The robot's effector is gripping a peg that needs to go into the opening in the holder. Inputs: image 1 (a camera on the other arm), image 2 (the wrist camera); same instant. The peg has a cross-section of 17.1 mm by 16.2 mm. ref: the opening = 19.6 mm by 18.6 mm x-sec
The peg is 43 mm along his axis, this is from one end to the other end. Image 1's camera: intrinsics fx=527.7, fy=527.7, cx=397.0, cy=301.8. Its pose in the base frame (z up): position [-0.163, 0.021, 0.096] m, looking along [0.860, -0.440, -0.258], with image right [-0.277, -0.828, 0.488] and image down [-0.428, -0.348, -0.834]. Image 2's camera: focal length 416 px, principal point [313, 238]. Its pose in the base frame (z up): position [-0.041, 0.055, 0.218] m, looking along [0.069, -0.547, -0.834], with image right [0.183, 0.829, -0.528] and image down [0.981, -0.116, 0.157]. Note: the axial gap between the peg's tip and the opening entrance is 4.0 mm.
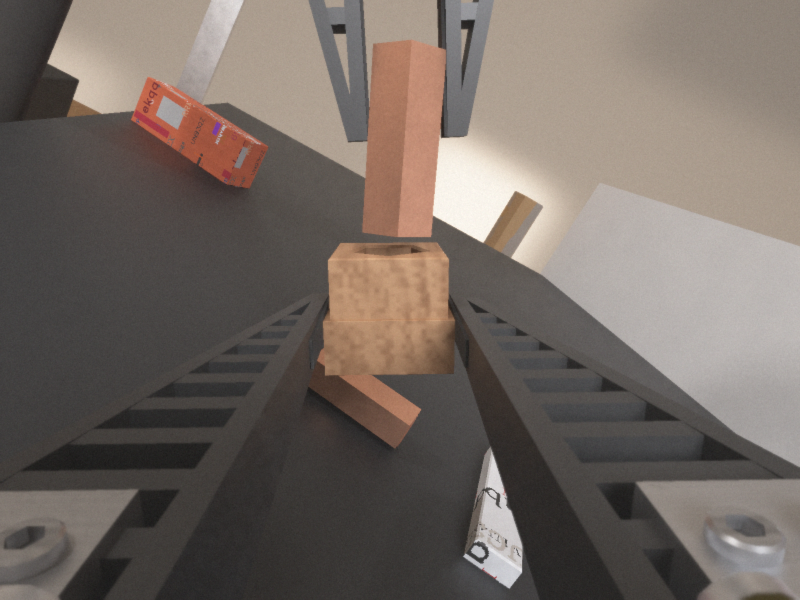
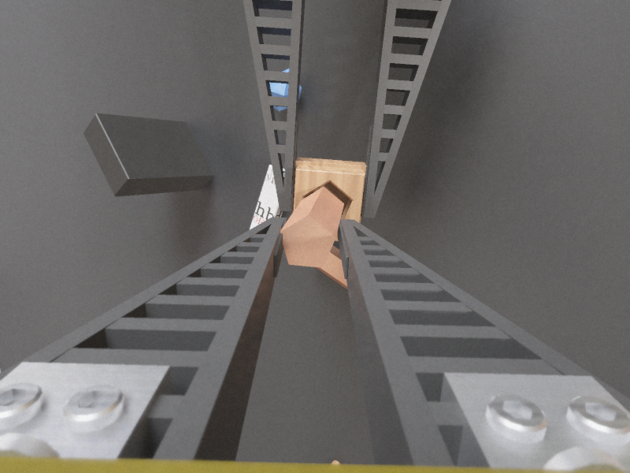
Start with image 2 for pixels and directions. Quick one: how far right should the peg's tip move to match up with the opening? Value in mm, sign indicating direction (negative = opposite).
2.0
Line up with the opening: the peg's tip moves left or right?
Right
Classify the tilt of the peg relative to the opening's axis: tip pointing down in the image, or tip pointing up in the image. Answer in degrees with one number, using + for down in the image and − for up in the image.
-1
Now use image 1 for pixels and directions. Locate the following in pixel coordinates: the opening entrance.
[388, 249]
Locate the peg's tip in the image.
[396, 233]
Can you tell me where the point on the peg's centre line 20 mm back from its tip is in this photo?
[402, 151]
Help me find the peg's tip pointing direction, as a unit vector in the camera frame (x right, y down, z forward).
[-0.07, 0.97, 0.21]
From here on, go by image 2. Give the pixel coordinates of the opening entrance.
[327, 206]
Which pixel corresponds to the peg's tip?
[322, 208]
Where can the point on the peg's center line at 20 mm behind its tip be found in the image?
[316, 222]
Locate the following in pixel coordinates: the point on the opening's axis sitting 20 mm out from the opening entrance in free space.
[326, 219]
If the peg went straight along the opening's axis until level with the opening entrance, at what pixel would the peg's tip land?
[322, 206]
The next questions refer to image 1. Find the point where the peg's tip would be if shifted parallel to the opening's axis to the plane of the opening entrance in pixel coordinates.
[396, 249]
